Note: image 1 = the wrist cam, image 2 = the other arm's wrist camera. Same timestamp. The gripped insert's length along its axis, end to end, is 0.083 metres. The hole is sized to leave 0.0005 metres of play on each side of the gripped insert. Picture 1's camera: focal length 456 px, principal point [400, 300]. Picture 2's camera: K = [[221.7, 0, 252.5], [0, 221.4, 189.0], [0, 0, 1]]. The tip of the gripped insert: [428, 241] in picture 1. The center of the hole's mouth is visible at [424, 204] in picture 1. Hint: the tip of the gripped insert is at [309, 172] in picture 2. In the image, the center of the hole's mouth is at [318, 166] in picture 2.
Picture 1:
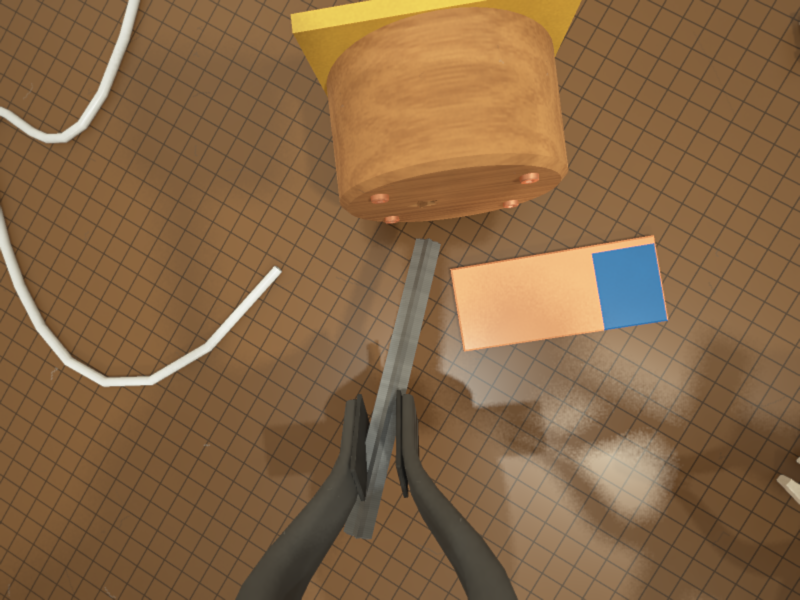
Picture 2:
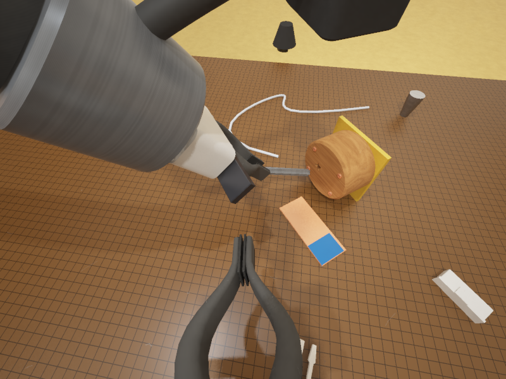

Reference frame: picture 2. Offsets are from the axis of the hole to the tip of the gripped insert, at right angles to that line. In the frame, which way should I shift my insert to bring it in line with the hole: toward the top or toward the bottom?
top
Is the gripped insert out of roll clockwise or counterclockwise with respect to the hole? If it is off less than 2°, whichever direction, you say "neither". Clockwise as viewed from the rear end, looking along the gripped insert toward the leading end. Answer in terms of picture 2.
Clockwise
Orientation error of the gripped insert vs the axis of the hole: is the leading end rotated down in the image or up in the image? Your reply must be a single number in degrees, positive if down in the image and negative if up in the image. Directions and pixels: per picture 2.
23
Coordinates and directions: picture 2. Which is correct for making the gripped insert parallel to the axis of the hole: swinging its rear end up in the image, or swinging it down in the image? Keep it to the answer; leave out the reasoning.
Down
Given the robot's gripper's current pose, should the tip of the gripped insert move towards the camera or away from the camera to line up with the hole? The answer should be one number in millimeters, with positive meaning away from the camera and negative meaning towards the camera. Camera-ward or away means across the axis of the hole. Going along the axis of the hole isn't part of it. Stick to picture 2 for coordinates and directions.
-3.0
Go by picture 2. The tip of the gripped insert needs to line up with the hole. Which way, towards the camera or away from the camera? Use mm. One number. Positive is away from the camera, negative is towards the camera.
-3.0
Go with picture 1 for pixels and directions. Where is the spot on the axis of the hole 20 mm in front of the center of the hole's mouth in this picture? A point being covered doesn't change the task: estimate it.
[432, 271]
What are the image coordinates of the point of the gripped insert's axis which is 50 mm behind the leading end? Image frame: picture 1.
[388, 408]
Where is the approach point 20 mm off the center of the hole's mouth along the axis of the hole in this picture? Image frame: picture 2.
[302, 173]
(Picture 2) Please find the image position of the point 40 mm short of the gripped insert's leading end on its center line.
[273, 170]
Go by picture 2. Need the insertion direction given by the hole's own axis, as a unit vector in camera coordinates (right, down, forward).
[0.89, -0.39, 0.26]
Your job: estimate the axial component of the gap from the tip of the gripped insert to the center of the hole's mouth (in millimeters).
10.5 mm
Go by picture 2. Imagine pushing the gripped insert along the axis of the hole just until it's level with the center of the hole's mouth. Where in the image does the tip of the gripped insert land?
[317, 168]
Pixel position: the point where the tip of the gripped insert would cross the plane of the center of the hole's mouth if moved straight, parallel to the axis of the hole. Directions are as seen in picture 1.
[424, 206]
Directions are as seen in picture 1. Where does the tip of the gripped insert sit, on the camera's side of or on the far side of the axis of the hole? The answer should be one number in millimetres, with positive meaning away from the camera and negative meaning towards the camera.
3.3
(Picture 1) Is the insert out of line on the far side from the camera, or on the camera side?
On the far side from the camera, 3.3 mm.
